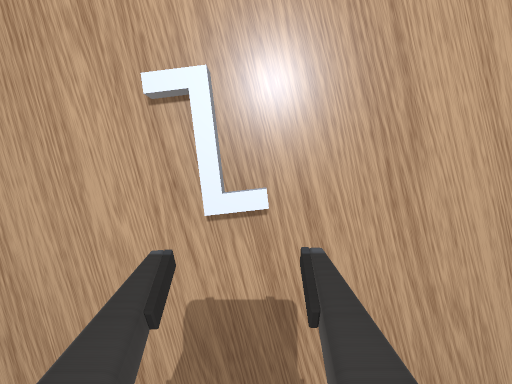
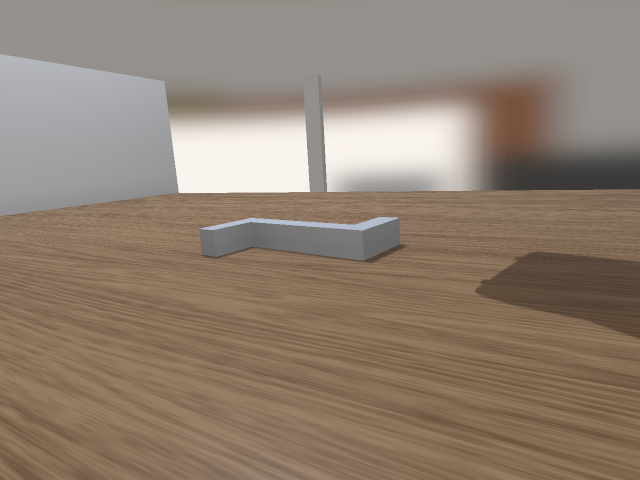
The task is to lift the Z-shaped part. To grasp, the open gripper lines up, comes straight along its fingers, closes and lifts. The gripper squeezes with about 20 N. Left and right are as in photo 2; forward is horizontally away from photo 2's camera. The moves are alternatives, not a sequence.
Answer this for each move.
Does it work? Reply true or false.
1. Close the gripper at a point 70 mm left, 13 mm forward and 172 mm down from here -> true
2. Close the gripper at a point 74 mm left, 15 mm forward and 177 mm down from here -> true
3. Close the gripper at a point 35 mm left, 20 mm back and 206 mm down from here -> false
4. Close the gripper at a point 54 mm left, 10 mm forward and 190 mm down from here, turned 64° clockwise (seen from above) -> false
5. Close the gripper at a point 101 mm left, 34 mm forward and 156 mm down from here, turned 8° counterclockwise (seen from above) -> false
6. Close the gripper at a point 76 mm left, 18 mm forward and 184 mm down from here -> true
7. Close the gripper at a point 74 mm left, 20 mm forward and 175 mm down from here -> true
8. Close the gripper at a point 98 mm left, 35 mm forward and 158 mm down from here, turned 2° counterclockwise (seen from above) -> false
